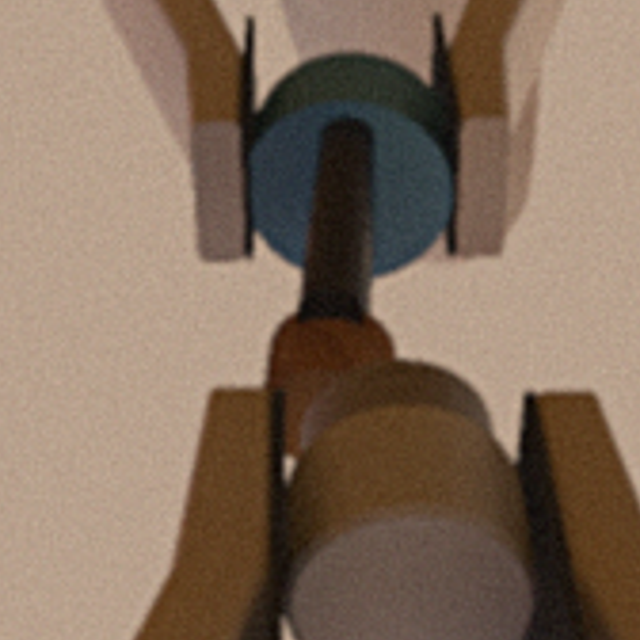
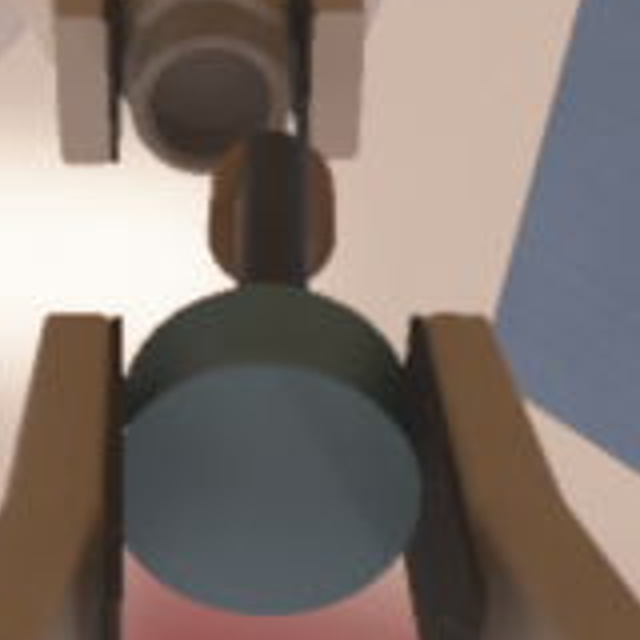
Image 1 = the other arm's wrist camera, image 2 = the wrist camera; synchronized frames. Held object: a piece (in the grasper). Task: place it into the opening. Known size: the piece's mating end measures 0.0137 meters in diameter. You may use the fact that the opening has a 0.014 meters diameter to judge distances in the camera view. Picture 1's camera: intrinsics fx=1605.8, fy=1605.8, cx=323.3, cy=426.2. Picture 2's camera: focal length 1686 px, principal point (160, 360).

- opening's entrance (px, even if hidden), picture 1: (396, 436)
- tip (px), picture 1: (326, 420)
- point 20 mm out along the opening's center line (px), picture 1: (386, 322)
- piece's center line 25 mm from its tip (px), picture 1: (339, 281)
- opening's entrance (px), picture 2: (210, 107)
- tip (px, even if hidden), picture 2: (272, 187)
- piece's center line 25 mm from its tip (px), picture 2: (269, 303)
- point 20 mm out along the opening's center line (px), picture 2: (217, 197)
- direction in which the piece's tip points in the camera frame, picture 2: [0.07, -0.54, 0.84]
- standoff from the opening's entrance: 9 mm
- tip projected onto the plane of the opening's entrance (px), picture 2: (267, 146)
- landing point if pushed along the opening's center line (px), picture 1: (327, 478)
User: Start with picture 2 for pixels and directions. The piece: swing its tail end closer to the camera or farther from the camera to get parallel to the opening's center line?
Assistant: farther
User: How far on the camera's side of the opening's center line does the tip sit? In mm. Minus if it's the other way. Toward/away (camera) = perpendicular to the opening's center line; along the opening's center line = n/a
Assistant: -6
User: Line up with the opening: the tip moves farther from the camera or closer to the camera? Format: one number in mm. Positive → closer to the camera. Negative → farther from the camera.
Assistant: 6
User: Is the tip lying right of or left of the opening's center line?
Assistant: right
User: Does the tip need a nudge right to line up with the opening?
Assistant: no
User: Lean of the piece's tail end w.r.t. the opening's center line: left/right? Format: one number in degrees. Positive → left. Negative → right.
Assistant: 4
